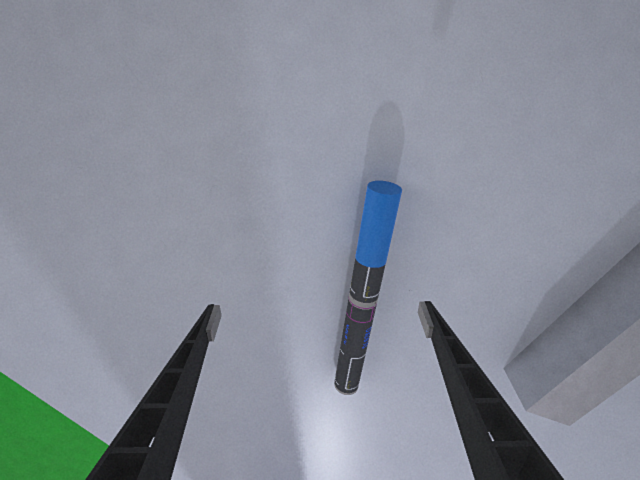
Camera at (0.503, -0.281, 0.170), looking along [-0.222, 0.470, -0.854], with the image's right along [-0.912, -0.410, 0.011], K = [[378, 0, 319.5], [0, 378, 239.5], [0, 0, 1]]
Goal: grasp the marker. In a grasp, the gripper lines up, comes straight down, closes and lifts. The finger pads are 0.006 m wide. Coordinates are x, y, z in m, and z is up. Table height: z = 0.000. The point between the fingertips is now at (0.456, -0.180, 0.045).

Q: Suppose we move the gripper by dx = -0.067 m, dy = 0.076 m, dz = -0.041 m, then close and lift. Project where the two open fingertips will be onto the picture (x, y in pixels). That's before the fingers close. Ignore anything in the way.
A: (298, 378) and (428, 376)

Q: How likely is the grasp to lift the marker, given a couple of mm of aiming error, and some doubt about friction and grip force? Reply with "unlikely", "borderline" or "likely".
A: likely
